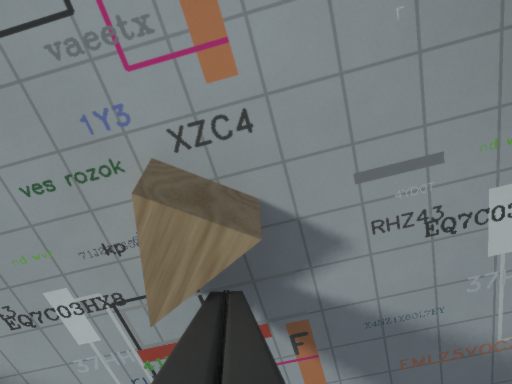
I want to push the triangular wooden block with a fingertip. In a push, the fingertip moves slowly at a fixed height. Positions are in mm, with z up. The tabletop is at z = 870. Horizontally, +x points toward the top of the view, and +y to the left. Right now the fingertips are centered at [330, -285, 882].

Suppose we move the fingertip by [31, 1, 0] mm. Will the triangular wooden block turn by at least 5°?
Yes.

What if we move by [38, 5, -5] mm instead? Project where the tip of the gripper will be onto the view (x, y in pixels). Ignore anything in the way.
[207, 206]

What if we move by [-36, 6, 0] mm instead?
[214, 377]

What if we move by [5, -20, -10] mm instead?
[284, 276]

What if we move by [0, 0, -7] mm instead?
[228, 293]

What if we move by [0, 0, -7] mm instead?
[228, 295]
